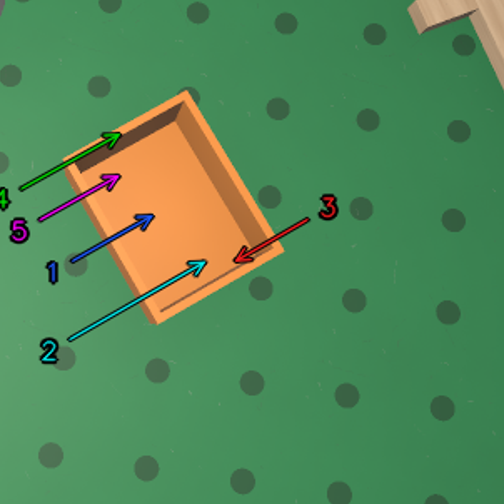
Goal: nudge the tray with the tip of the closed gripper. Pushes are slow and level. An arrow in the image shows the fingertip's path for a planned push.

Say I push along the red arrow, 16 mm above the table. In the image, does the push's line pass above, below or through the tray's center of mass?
Below it

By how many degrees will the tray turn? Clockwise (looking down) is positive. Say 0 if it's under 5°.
20
